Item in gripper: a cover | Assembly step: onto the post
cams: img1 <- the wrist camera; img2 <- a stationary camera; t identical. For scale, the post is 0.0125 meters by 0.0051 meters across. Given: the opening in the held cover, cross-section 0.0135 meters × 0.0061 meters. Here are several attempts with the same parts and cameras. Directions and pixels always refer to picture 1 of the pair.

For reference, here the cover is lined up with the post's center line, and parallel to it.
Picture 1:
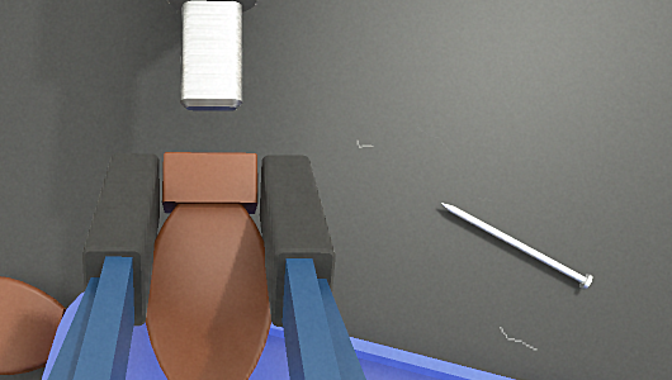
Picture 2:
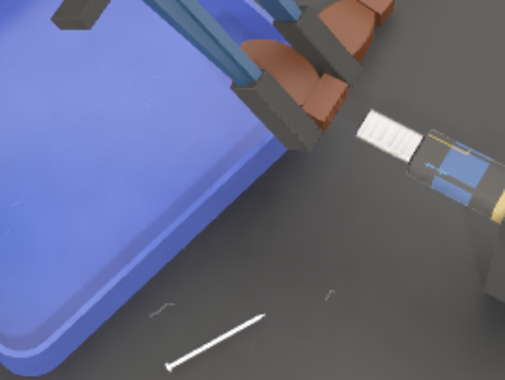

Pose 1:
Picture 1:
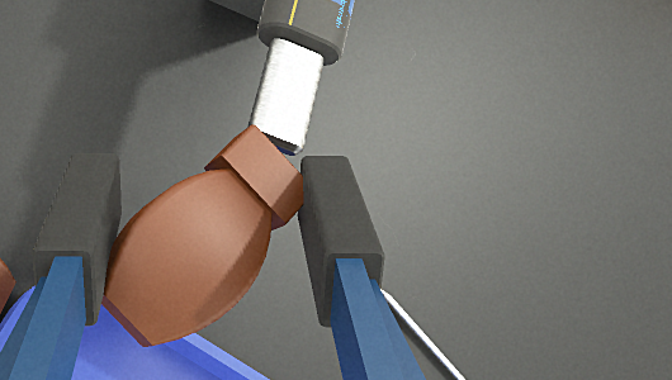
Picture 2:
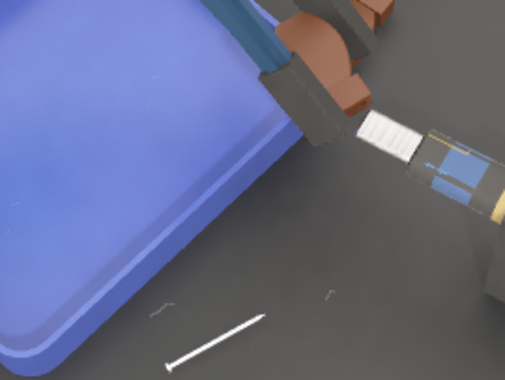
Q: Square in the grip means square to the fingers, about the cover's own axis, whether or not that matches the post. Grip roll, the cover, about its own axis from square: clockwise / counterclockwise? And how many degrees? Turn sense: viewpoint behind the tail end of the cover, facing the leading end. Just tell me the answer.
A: Clockwise, 26 degrees
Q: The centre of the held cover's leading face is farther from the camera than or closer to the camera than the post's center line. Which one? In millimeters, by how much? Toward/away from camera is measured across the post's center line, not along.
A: Closer, 4 mm
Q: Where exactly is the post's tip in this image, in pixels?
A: [273, 147]
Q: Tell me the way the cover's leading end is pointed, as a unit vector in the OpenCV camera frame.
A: [0.64, -0.62, 0.45]
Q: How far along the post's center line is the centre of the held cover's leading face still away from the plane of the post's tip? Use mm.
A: 5 mm

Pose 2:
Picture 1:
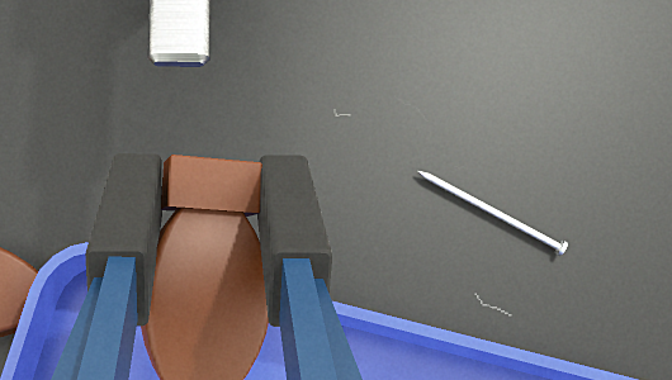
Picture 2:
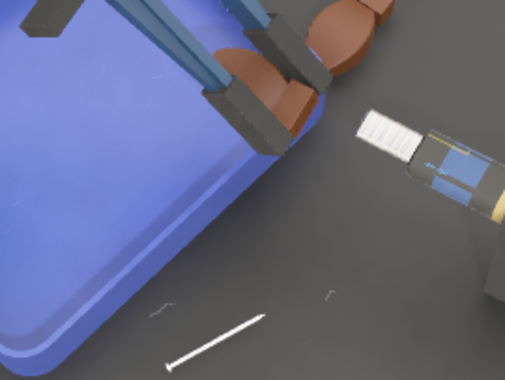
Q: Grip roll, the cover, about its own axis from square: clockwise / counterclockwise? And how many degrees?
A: Clockwise, 11 degrees
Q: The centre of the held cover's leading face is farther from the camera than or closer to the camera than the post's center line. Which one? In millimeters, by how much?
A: Farther, 2 mm
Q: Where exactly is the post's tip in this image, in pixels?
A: [178, 64]
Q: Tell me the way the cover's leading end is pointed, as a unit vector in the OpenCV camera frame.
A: [0.06, -0.98, 0.19]
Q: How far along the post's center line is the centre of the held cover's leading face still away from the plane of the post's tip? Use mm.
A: 20 mm

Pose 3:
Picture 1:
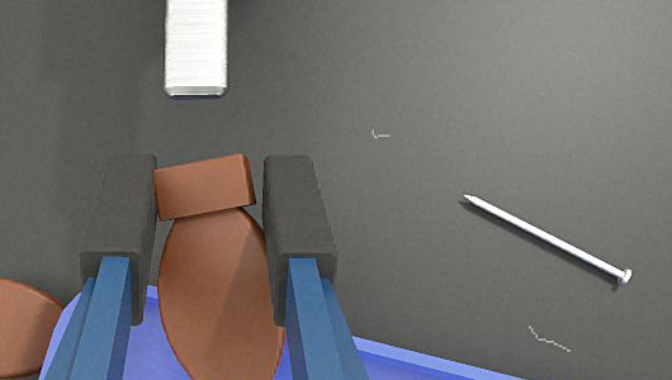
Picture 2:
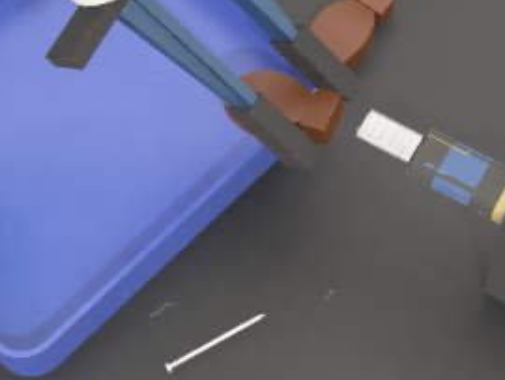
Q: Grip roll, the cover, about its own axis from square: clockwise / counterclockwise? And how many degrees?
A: Counterclockwise, 9 degrees
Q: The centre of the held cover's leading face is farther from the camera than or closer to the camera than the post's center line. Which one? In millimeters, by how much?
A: Farther, 8 mm
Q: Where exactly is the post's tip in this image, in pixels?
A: [195, 97]
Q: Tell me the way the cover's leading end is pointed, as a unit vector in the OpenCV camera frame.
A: [-0.18, -0.98, 0.12]
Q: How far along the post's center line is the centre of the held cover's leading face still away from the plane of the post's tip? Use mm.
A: 11 mm

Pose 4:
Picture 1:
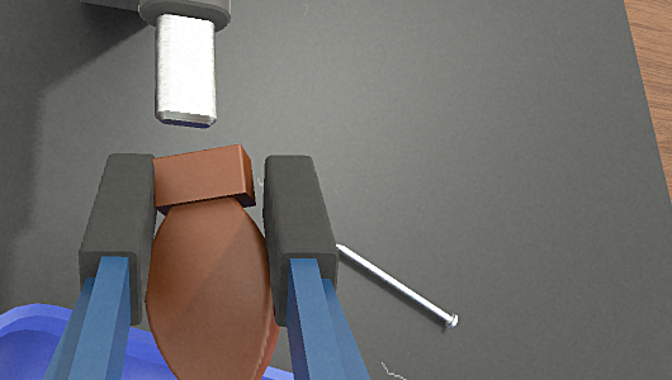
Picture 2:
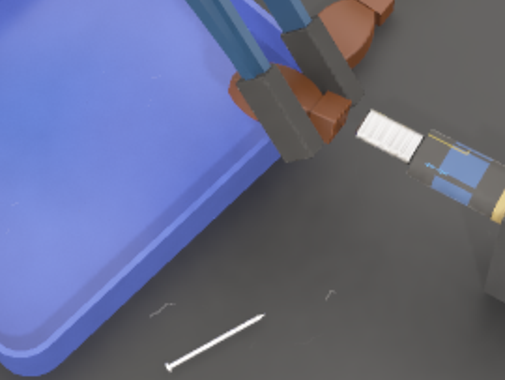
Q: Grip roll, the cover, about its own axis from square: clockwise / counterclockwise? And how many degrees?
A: Counterclockwise, 14 degrees
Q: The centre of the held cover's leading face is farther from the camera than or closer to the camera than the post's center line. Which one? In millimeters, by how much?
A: Farther, 2 mm
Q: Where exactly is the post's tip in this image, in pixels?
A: [185, 123]
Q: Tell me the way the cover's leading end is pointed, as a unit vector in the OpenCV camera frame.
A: [-0.10, -0.93, 0.36]
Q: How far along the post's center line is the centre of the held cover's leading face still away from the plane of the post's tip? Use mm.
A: 7 mm
